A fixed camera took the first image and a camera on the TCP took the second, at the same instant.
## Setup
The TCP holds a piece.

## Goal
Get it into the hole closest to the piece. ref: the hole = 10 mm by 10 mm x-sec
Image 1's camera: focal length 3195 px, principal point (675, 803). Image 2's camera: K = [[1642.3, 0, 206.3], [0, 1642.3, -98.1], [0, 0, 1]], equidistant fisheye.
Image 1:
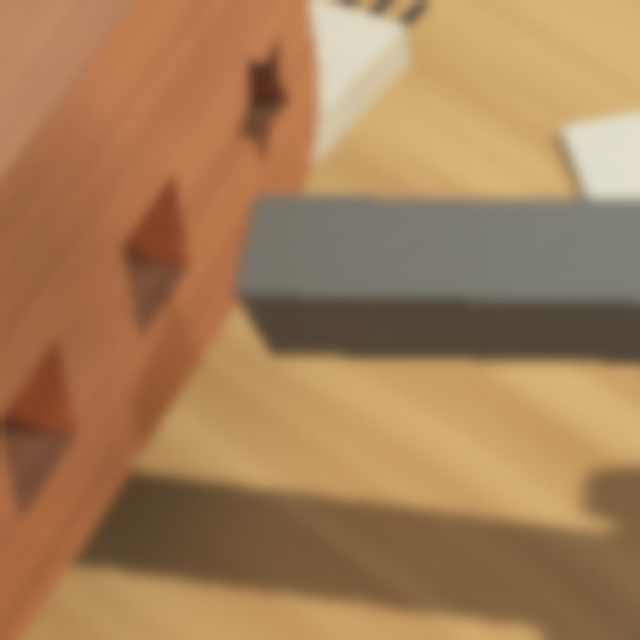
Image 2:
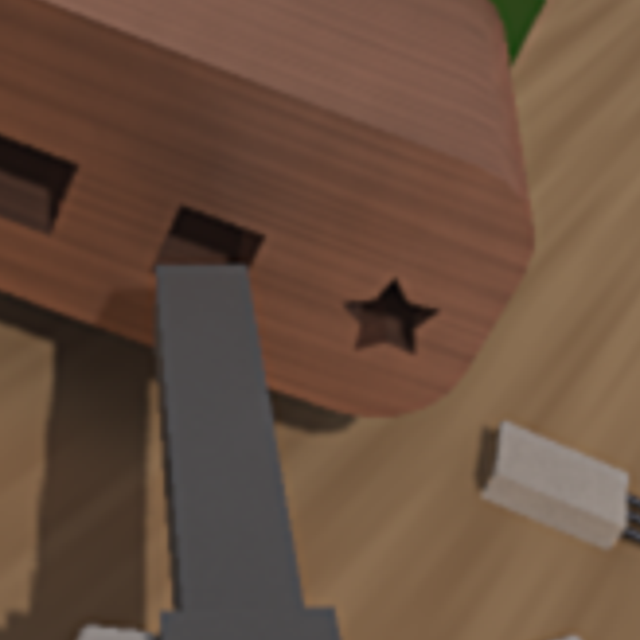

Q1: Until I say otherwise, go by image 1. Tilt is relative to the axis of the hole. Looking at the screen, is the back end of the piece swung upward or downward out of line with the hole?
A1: upward
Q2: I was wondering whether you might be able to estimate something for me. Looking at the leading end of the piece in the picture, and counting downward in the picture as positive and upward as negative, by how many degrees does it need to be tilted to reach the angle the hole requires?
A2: -10°
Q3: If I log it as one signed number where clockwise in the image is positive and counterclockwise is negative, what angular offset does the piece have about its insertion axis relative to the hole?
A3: -19°
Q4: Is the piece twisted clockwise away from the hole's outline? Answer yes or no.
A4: No
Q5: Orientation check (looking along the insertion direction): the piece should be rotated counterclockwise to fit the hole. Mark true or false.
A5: False
